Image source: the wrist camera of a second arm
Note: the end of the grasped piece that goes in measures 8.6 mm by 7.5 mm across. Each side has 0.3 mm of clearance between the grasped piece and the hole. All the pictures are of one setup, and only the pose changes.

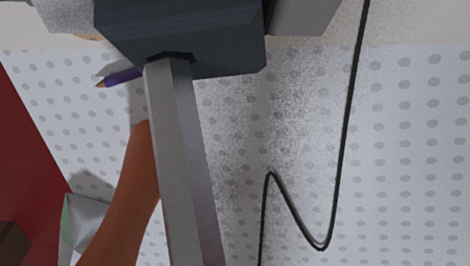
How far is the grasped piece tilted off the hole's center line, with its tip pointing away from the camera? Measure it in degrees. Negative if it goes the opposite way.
2
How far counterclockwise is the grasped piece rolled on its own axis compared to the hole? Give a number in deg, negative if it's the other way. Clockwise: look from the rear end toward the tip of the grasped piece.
-22
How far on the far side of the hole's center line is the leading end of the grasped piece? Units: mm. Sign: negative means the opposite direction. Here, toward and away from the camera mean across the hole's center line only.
0.5
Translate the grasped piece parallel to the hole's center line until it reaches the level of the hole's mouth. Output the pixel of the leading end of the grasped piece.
(164, 61)
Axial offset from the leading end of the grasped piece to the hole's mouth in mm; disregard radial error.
0.6 mm

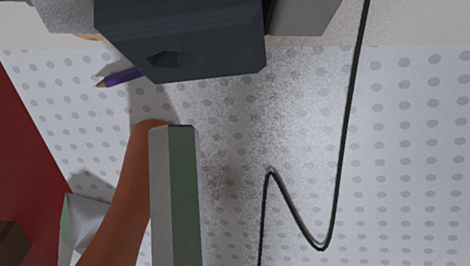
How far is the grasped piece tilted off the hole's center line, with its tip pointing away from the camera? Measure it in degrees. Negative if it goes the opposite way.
0
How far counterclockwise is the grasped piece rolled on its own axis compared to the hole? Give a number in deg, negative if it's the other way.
-1
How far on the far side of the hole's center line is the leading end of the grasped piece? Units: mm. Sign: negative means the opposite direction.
0.0
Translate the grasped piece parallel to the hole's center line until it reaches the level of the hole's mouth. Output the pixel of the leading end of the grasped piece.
(170, 60)
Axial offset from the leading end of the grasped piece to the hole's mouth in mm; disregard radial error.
11.7 mm

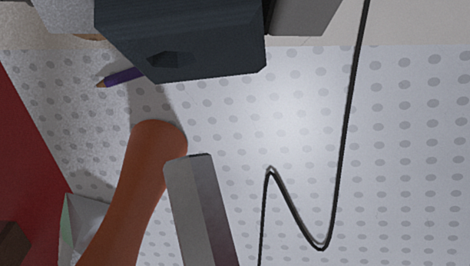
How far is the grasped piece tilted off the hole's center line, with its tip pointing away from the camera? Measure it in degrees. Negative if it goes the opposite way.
2
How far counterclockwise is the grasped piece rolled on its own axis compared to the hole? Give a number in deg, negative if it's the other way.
-18
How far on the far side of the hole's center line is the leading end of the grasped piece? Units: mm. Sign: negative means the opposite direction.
-0.4
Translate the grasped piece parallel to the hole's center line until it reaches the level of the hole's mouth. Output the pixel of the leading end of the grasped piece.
(180, 58)
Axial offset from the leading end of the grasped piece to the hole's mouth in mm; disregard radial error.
16.8 mm

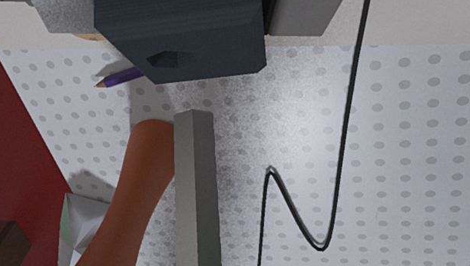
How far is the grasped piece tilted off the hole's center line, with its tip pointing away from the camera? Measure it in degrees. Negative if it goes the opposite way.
6
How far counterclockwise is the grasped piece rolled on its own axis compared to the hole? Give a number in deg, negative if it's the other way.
-7
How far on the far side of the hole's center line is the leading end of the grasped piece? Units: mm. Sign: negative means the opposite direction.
12.2
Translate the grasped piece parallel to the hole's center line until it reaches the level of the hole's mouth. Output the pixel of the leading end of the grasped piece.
(192, 80)
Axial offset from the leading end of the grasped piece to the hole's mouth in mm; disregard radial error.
7.2 mm

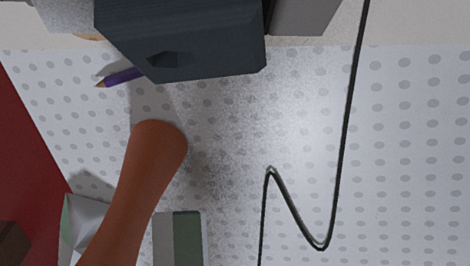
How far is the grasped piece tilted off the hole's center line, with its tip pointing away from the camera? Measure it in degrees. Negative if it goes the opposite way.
0
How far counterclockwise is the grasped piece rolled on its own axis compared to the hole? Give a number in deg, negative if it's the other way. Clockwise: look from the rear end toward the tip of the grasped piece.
0
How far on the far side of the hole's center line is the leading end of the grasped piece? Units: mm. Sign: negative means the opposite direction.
0.0
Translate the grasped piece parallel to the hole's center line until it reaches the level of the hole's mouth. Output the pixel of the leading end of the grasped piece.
(171, 59)
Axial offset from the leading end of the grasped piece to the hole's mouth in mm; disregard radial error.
24.5 mm

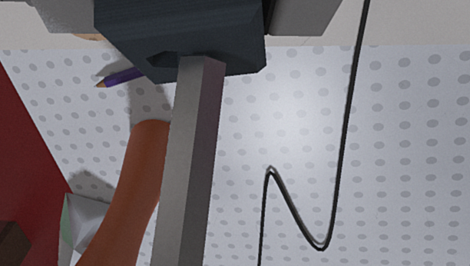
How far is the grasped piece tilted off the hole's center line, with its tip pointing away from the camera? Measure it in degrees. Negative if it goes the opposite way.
-2
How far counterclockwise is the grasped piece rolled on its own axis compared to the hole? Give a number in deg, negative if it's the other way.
-16
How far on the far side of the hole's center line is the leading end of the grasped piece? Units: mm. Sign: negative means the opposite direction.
-1.0
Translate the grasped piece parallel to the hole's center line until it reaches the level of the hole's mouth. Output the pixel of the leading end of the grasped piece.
(202, 56)
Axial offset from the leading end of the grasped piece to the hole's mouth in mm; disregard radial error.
0.8 mm

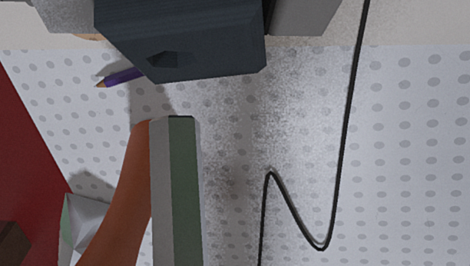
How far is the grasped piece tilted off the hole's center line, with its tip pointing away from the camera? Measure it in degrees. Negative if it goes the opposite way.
0
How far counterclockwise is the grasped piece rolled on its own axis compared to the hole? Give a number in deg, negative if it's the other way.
0
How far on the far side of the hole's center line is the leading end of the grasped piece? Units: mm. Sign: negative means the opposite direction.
0.0
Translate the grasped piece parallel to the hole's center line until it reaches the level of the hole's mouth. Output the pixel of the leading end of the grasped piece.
(171, 60)
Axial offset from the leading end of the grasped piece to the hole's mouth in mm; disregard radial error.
10.3 mm

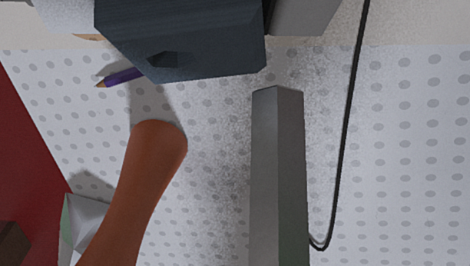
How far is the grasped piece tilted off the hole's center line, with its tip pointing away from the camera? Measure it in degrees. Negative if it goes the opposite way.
9
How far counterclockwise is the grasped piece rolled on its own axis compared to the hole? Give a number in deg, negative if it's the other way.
0
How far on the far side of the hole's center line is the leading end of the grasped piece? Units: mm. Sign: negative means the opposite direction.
-3.3
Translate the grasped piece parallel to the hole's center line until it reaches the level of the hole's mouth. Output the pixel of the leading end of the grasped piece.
(271, 44)
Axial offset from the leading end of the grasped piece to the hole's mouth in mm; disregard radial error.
8.4 mm
